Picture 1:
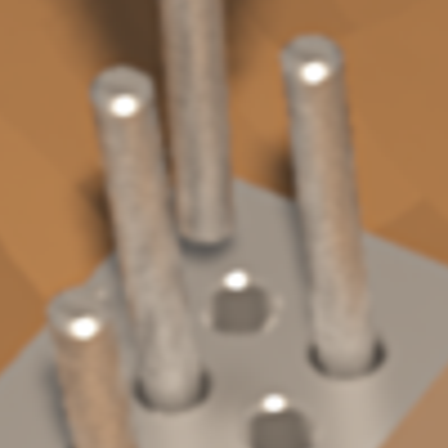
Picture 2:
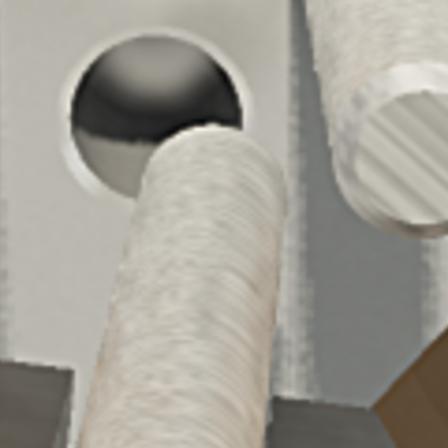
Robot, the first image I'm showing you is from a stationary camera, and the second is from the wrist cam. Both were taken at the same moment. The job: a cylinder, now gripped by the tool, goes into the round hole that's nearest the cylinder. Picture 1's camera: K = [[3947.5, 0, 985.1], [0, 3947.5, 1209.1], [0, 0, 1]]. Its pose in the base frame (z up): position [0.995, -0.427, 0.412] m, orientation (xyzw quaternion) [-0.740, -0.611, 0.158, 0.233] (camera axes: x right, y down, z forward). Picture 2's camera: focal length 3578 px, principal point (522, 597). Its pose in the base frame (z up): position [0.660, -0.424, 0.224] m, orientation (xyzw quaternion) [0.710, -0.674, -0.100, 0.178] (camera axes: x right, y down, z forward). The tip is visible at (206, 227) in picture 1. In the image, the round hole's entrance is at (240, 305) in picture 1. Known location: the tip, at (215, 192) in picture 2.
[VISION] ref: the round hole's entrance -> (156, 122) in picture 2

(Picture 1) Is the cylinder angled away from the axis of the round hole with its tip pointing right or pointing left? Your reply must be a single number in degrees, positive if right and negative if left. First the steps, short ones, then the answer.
Tip at (206, 227)
30 mm back along its center line: (194, 44)
If it were straight, that would be at (177, 43)
The difference has a component of 16.3 px right
At about 8.33 px/mm, that's 16.3 / 8.33 = 2.0 mm
Its back end leans asin(2.0 / 30) = 4° that way, so its tip points left
Answer: -4
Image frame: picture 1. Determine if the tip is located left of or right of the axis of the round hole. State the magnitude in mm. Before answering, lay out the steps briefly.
Tip at (206, 227), round hole at (240, 305)
Gap along the axis ≈ 14.5 mm
Pushed straight in, it lands at (218, 310)
Its miss has a component of 22.3 px left
Scale that way ≈ 7.72 px/mm
Offset = 22.3 / 7.72 = 2.9 mm
Answer: left, 2.9 mm
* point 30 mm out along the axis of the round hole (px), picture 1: (214, 130)
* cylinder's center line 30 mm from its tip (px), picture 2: (182, 382)
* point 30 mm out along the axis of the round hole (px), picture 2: (158, 294)
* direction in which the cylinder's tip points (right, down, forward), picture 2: [-0.03, -0.38, 0.93]
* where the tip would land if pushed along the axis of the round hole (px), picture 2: (210, 116)
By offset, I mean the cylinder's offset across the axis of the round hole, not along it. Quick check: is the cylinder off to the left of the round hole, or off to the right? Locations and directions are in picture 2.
It's off to the right.
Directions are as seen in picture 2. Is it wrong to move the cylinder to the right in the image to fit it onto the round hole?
Yes
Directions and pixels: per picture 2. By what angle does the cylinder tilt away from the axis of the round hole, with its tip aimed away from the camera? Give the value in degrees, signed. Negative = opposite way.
1
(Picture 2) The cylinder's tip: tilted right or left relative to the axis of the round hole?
right
